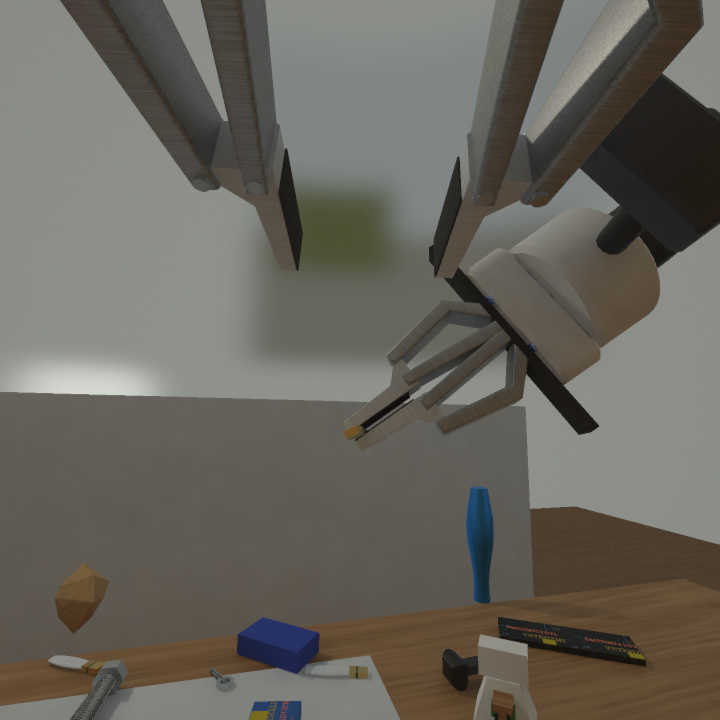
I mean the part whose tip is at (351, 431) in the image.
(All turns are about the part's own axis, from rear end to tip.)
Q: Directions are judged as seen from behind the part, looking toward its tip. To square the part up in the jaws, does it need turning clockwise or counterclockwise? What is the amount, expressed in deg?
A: 10.7 deg clockwise
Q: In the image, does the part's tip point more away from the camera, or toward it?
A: toward
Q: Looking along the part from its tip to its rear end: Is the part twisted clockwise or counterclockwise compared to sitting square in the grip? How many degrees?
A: 10.7 deg clockwise
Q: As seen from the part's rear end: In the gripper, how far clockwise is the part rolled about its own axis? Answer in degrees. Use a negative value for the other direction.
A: -10.7
